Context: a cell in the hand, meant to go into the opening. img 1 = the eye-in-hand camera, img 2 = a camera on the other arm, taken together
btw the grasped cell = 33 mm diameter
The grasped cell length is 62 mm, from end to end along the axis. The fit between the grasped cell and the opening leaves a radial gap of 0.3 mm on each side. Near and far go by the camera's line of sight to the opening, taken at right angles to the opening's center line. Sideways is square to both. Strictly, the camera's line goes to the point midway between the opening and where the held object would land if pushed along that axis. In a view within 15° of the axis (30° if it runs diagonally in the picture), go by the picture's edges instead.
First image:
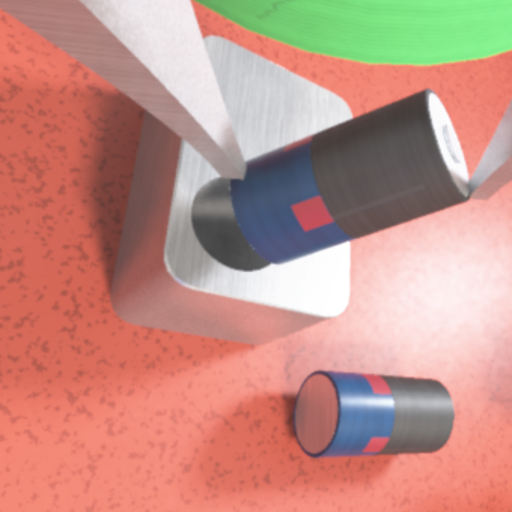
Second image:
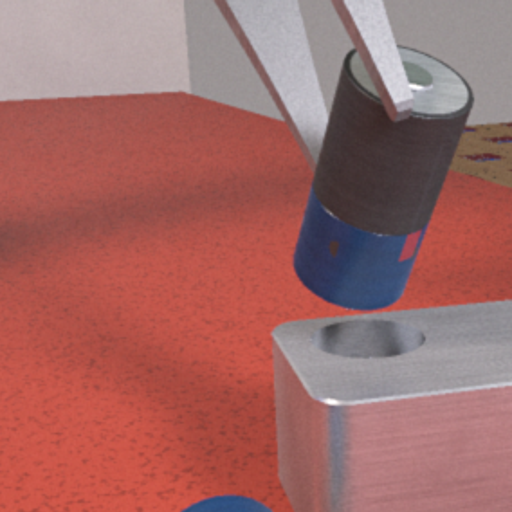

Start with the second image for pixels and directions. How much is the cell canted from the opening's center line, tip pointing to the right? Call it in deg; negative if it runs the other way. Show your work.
Tip at (349, 272)
50 mm back along its center line: (397, 118)
If it were straight, that would be at (346, 87)
The difference has a component of 49.7 px to the right
At about 3.89 px/mm, that's 49.7 / 3.89 = 12.8 mm
Its tail end leans asin(12.8 / 50) = 15° that way, so its tip points to the left
Answer: -15
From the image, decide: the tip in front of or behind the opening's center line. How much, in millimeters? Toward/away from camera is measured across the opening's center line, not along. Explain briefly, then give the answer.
The second image: tip at (349, 272), opening at (367, 338)
The first image: tip at (264, 213), opening at (241, 223)
Let g be the gap along the axis, d the offset away from the second image's camera, and s the offset to the right in the second image
s ≈ -5.2 mm
In the second image it looks 18.7 mm out along the axis: 0.94 g + 0.33 d = 18.7
In the first image it looks 1.7 mm across the axis (down is positive): -0.9 d - 0.43 s = 1.7
Solving: g = 19.7 mm, d = 0.6 mm
Answer: 0.6 mm behind
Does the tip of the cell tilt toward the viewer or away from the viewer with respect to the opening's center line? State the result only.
Away
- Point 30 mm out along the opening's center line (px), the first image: (289, 189)
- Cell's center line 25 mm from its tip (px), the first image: (336, 187)
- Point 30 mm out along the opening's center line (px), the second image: (367, 236)
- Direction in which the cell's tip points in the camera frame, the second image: [-0.27, 0.65, 0.71]
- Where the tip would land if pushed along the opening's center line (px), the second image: (350, 337)
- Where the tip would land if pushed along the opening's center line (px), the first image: (233, 234)
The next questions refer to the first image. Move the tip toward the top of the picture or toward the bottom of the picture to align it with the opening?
Up
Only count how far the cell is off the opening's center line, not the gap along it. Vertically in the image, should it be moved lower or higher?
Higher
